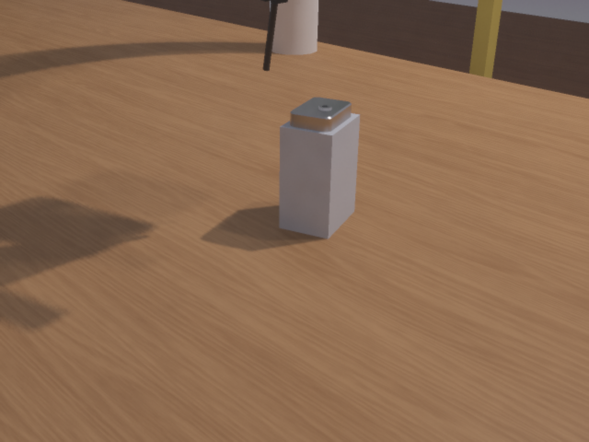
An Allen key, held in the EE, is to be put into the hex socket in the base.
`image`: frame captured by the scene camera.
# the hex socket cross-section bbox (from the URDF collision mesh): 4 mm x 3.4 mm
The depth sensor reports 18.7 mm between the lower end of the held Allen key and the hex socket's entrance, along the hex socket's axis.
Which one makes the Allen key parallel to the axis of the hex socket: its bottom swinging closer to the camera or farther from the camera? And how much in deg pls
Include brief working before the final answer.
If it were straight, the Allen key would be seen about 76° from end-on
It's seen about 73° from end-on
Its top leans 76 - 73 = 3° closer to the camera, so its bottom points farther from the camera
Answer: 3 deg closer
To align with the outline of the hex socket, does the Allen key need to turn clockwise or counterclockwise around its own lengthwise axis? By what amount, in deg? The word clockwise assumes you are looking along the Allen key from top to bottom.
Unclear from this view: somewhere between 50 deg clockwise and 18 deg counterclockwise. I'd look again from closer, or from another side.
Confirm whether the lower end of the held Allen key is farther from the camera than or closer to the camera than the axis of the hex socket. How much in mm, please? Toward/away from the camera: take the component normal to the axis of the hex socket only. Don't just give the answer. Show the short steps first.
Bottom at (266, 70), hex socket at (325, 106)
Gap along the axis ≈ 18.7 mm
Pushed straight in, it lands at (266, 104)
Its miss has a component of 0.8 px farther from the camera
Scale that way ≈ 0.54 px/mm
Offset = 0.8 / 0.54 = 1.5 mm
Answer: 1.5 mm farther
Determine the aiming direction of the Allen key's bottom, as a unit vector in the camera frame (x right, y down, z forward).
[-0.14, 0.86, 0.49]
